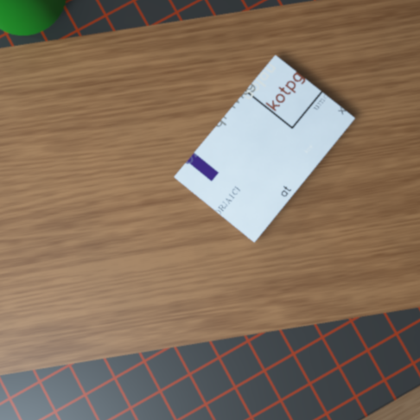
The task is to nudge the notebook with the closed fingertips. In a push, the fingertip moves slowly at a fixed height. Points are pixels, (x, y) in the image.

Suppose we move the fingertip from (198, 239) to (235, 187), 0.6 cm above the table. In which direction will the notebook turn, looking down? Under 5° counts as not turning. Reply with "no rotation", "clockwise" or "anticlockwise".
no rotation
